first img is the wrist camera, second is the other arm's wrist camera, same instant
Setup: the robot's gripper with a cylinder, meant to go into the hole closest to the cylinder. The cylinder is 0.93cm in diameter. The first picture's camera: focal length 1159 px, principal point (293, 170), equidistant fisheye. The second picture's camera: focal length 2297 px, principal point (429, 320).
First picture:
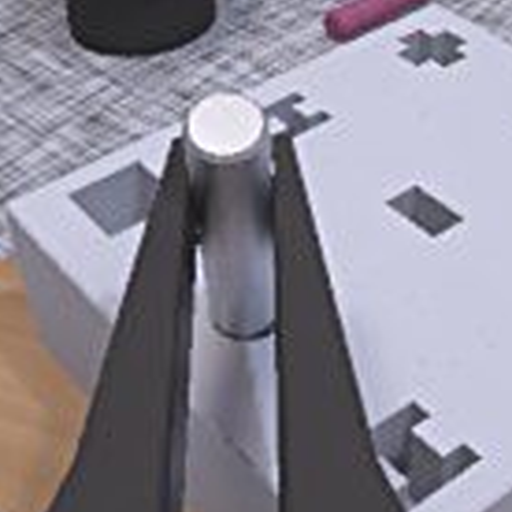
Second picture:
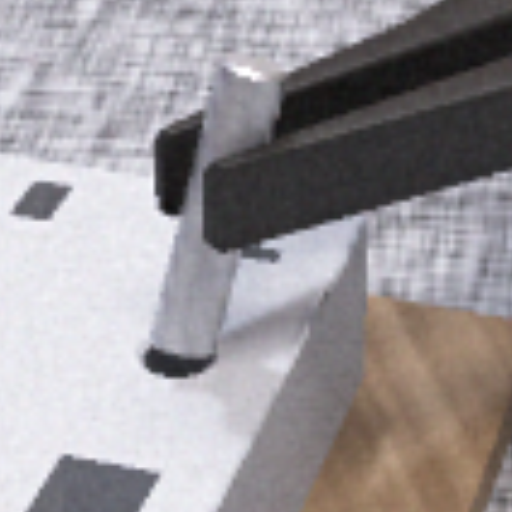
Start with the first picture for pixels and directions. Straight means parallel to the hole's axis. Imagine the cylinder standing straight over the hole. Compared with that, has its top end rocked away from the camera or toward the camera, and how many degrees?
Toward the camera, 18 degrees.
